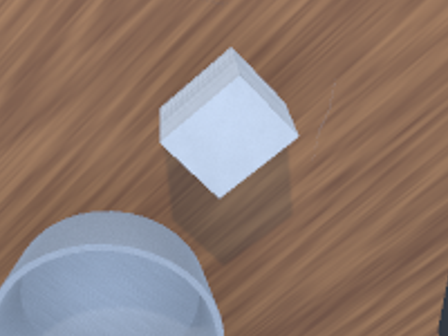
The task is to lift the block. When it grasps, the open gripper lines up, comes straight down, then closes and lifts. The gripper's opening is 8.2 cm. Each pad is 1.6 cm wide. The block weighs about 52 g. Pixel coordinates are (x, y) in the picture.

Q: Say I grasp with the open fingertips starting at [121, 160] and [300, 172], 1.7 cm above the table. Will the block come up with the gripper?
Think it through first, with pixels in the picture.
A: Way in: clear.
The fingers overlap it by 1.7 cm from their tips.
They meet a corner or a slope.
That's too steep for friction to hold.
Answer: No
